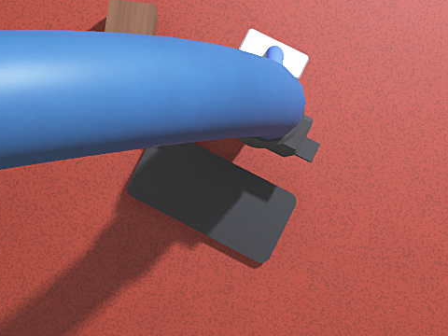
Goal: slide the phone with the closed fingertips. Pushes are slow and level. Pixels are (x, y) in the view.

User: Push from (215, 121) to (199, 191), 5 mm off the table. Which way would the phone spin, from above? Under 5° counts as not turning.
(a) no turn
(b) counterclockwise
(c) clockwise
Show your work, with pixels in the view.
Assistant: In the view, it goes mostly down.
The center of mass is at (211, 194).
The push's line passes left of the center of mass.
Pushing down, left of the center of mass, turns it counterclockwise.
Answer: b
